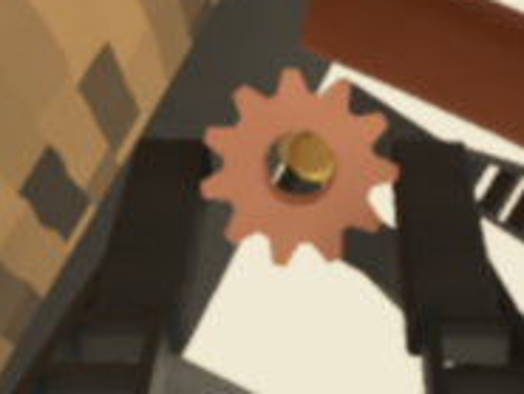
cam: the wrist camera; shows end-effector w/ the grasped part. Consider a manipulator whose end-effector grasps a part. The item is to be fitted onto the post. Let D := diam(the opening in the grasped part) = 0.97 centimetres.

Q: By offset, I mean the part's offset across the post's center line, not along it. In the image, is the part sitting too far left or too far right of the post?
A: Left
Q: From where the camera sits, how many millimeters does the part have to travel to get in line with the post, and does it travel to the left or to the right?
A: 2 mm, to the right
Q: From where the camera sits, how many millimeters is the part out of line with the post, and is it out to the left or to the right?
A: 2 mm, to the left
